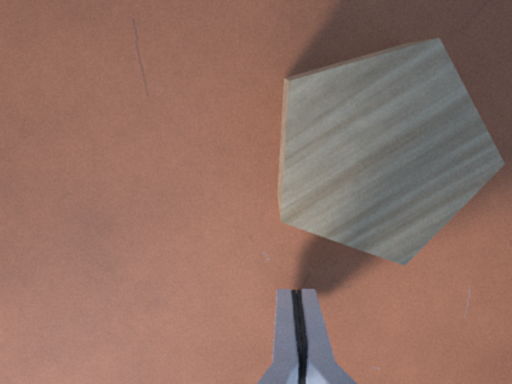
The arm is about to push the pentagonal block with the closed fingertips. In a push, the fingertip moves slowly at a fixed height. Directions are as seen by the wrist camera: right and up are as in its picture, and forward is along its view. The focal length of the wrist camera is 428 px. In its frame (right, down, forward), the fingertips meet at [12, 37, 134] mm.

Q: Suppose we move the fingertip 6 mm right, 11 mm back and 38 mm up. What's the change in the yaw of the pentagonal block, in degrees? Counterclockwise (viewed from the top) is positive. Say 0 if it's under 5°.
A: -14
